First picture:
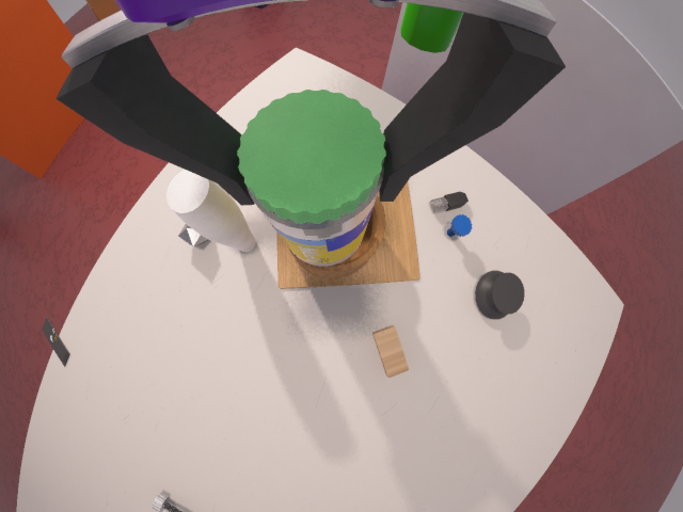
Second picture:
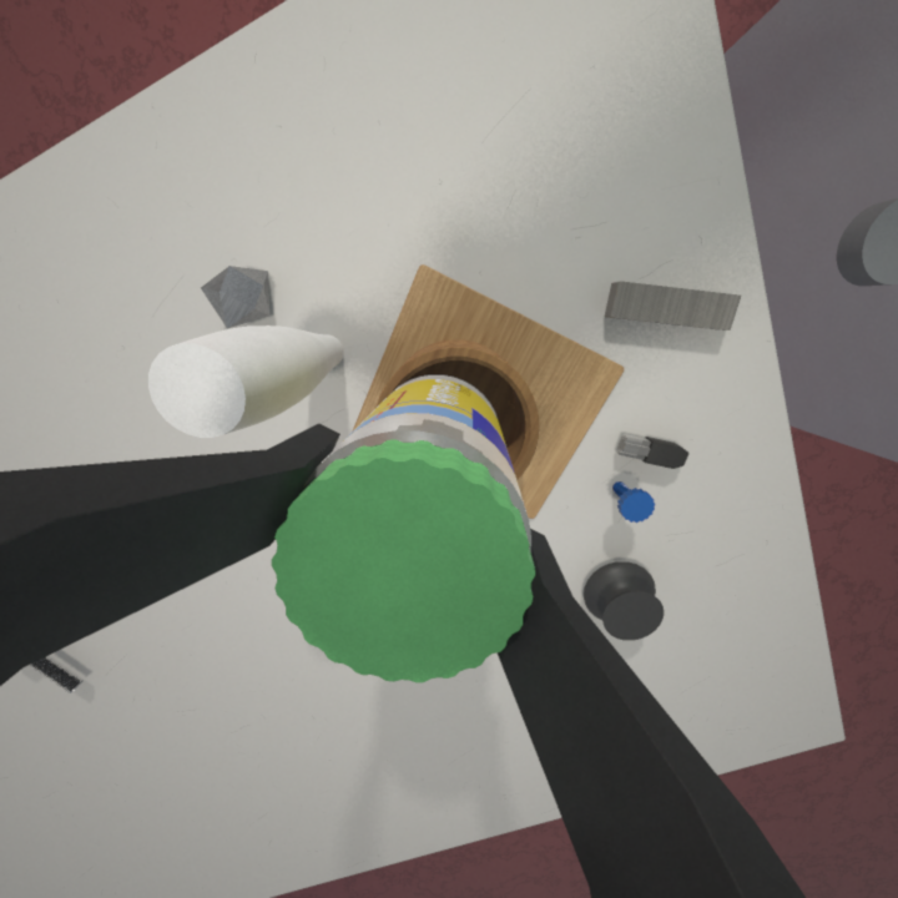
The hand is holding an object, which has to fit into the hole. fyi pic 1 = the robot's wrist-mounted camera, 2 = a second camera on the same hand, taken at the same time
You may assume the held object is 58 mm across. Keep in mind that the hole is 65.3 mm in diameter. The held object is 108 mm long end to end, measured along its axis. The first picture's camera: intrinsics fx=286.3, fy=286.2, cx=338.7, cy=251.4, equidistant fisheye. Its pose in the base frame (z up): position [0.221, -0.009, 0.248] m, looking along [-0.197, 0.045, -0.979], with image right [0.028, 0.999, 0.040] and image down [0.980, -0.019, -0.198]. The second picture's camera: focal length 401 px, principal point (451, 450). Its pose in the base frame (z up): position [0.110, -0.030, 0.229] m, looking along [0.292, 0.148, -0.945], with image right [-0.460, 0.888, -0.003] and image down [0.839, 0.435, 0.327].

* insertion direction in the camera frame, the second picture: [0.00, -0.33, 0.94]
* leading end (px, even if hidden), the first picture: (323, 226)
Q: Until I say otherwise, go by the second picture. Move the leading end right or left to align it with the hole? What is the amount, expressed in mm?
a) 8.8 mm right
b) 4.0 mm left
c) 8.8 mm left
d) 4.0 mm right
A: a
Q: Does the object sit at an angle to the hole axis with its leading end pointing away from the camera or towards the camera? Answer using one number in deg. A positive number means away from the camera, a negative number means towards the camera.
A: +0.9
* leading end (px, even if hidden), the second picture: (437, 437)
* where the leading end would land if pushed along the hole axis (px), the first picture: (323, 226)
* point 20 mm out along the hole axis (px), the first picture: (333, 209)
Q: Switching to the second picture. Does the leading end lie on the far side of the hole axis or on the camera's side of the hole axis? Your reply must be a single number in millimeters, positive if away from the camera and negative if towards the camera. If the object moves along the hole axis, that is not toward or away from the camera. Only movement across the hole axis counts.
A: +2.7
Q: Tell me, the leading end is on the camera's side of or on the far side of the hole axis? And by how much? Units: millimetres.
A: far side, 2.7 mm
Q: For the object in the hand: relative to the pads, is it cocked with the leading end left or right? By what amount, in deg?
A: 0.0°
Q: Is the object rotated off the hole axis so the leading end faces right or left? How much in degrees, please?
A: right, 1.9°
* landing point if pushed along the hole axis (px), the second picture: (437, 436)
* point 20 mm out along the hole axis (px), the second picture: (456, 445)
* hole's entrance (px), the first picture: (333, 218)
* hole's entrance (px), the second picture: (456, 432)
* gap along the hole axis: 1.1 mm
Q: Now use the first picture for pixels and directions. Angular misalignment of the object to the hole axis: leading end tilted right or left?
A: right
